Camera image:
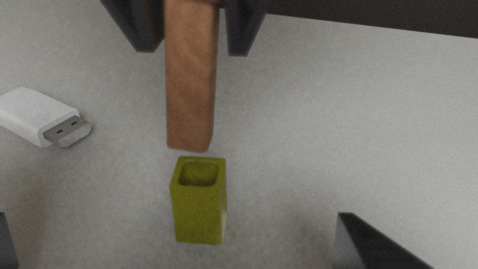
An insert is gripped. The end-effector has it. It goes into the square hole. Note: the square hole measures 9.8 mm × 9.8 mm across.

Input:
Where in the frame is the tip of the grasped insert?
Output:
(190, 139)
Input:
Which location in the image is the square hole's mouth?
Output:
(198, 172)
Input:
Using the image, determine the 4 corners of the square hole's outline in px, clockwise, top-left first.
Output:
(183, 159), (219, 161), (214, 186), (176, 184)
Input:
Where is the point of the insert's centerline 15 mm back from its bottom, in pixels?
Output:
(191, 77)
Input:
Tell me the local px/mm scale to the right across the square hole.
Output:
3.8
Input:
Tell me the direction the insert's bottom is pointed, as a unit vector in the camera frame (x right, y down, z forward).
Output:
[-0.08, 0.84, 0.54]
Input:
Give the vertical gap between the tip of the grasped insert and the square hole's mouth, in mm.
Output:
17.9
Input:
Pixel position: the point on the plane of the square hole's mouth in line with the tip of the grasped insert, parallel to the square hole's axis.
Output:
(195, 198)
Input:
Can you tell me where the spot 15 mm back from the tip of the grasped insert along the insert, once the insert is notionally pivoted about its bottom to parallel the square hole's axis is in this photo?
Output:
(185, 79)
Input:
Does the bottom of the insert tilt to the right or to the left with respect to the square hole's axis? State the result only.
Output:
left
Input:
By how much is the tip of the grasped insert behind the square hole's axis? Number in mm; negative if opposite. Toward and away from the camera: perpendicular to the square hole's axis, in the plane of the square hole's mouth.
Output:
-9.6
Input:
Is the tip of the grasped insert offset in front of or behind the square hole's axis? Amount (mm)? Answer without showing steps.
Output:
9.6 mm in front
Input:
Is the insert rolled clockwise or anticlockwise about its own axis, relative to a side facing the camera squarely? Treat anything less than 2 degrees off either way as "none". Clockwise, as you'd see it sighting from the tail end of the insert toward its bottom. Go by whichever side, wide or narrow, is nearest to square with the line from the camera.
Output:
clockwise
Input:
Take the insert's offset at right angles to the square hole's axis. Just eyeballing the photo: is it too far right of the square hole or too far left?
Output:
It's too far left.
